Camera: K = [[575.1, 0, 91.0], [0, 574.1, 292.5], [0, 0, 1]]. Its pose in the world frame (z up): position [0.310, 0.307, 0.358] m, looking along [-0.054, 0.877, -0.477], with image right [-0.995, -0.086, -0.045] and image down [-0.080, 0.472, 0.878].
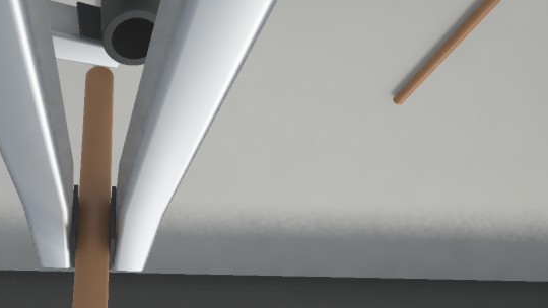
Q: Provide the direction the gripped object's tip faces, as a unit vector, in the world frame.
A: [0.01, -0.04, -1.00]

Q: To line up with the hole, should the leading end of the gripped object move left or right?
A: Right

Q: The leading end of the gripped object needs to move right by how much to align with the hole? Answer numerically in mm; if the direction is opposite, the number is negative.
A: +10.4

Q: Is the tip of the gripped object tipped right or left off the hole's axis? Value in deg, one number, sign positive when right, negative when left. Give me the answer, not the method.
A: +3

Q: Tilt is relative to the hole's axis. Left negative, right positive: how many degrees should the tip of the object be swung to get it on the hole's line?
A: -3°

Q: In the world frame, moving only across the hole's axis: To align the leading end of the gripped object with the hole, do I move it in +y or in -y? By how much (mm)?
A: -y, 8.5 mm

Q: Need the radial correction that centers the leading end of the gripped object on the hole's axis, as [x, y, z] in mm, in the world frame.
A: [-9.1, -8.5, -0.5]

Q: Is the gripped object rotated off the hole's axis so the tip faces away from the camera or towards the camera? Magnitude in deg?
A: Towards, 1°

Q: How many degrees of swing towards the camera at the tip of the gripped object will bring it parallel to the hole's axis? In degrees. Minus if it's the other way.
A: -1

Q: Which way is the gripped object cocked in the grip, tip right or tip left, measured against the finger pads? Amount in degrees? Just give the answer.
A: 0°

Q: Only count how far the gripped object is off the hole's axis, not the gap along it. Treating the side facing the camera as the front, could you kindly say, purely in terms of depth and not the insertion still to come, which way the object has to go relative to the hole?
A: Toward the front

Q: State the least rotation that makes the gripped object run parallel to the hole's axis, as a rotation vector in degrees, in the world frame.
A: [2, -3, 0]
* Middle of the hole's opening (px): x=135, y=39
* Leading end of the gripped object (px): x=99, y=77
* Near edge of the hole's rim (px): x=135, y=17
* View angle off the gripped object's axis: 43°
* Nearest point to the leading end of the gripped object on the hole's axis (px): x=136, y=54
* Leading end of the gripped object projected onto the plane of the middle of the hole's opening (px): x=99, y=62
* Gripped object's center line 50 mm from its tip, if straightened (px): x=103, y=224
